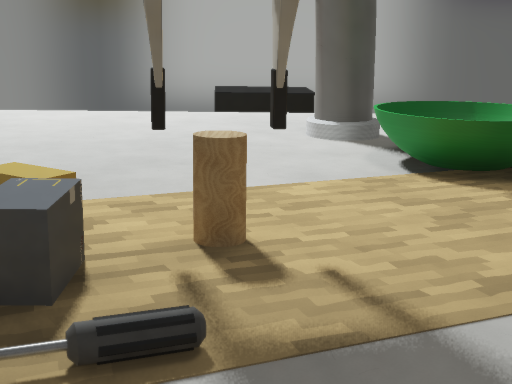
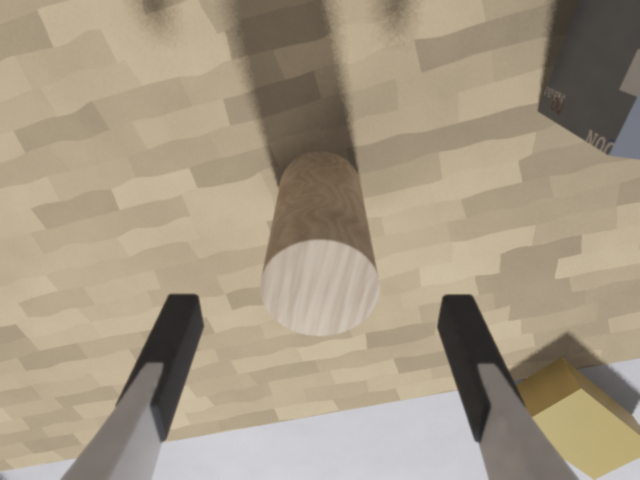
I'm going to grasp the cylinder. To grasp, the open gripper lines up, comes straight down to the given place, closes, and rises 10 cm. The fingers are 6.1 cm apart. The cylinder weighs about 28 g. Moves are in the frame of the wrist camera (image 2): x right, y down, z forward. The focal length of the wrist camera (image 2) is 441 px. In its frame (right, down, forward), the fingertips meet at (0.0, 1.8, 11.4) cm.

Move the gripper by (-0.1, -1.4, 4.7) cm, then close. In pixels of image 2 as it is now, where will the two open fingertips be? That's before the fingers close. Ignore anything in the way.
(233, 252) and (401, 253)

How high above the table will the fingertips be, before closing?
1.8 cm

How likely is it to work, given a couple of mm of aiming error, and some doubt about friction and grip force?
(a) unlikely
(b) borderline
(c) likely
b

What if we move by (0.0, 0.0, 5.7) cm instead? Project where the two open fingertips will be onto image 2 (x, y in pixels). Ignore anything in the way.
(241, 287) and (399, 287)

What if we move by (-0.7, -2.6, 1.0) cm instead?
(185, 212) and (403, 212)

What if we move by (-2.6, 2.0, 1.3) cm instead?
(122, 373) and (335, 373)
